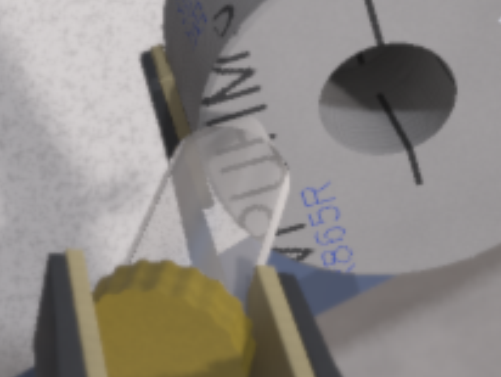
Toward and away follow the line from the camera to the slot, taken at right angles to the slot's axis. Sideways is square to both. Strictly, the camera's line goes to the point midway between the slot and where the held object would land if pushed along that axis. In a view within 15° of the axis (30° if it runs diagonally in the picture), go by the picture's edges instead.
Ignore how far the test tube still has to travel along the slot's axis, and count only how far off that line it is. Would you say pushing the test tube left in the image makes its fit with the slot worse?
Yes
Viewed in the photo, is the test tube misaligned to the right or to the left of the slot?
Left
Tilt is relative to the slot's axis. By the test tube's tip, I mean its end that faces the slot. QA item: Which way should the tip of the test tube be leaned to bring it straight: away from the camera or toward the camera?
The tip should be leaned 12° toward the camera.
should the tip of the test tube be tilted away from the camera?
no
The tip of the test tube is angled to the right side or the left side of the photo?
It is angled to the right side.
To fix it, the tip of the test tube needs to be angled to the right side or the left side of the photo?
It needs to be angled to the left side.
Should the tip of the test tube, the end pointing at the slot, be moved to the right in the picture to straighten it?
No
